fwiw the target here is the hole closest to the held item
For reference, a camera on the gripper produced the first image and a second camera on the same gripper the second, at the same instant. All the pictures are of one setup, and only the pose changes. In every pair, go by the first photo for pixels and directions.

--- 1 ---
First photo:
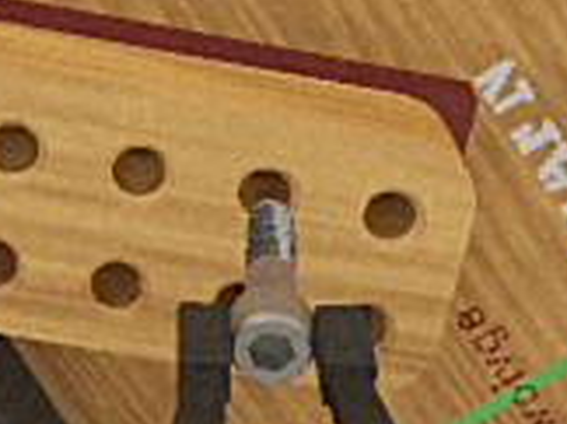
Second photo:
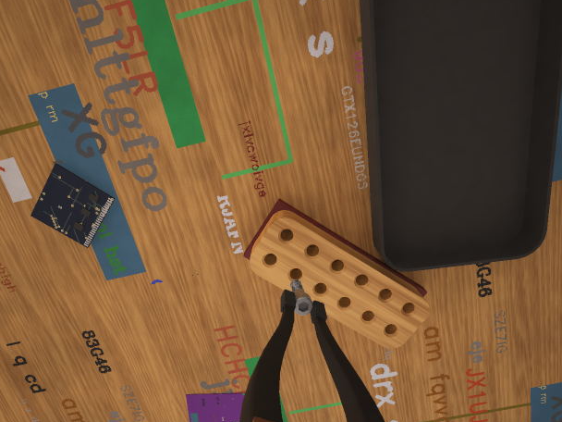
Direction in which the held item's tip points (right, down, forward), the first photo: [0.06, -0.39, 0.92]

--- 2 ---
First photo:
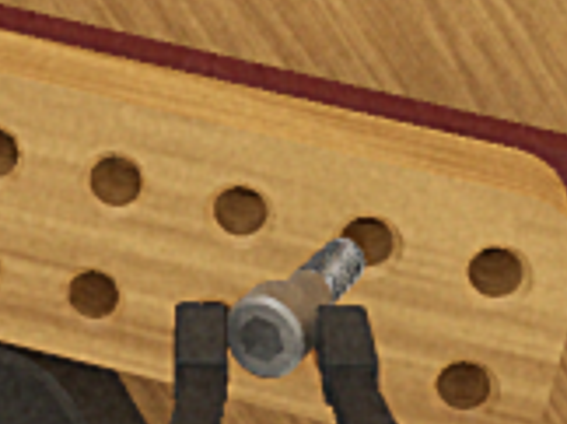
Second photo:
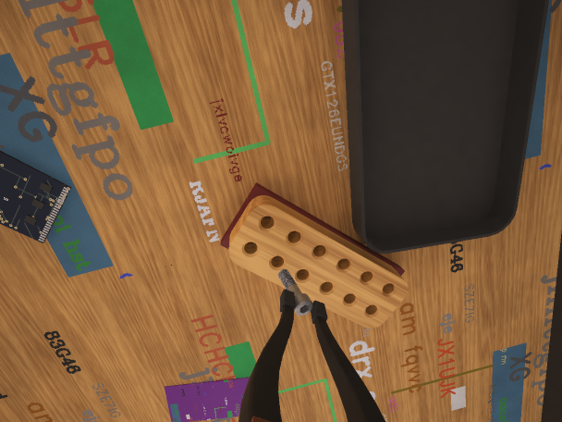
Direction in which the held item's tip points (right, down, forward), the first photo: [0.44, -0.15, 0.88]

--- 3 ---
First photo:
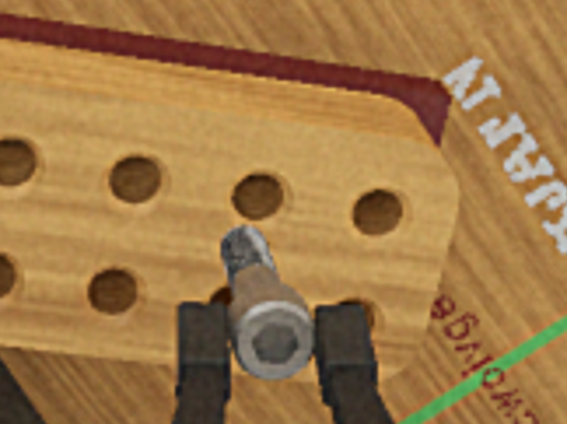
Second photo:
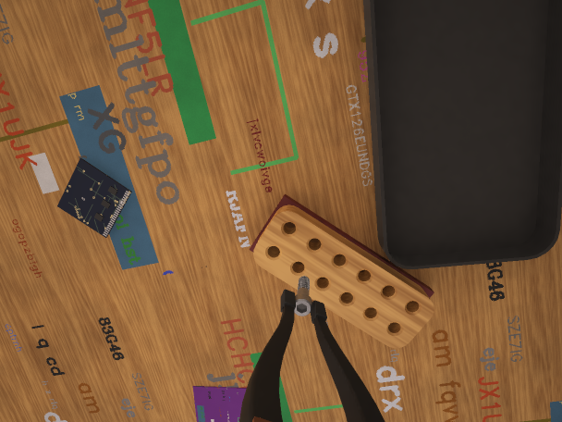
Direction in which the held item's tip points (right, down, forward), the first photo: [-0.09, -0.22, 0.97]

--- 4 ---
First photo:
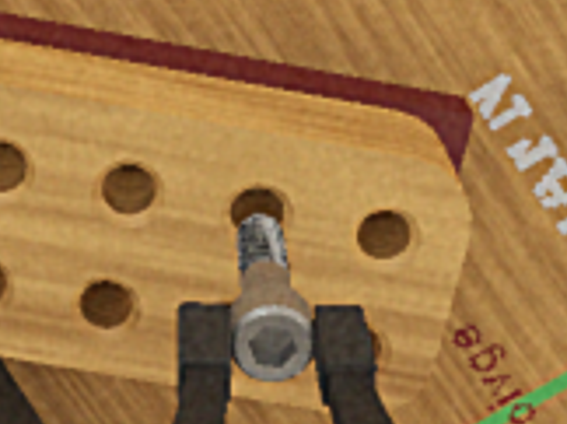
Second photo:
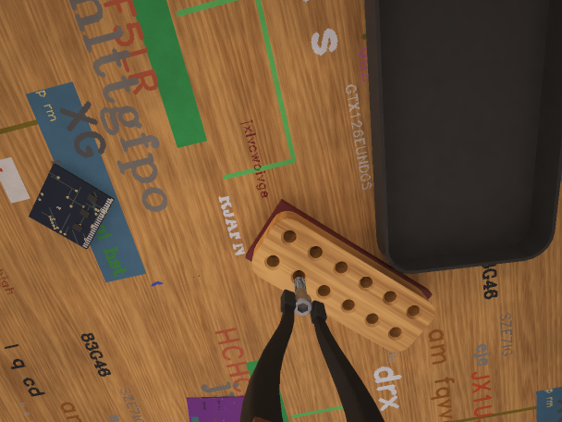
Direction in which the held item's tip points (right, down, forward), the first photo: [0.00, -0.29, 0.96]

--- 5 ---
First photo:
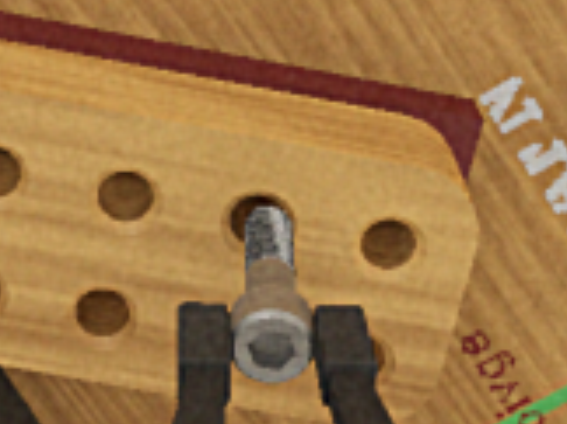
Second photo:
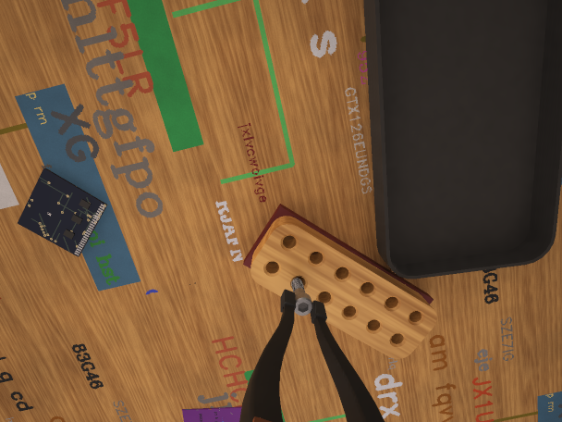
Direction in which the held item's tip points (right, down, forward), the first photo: [0.05, -0.35, 0.94]
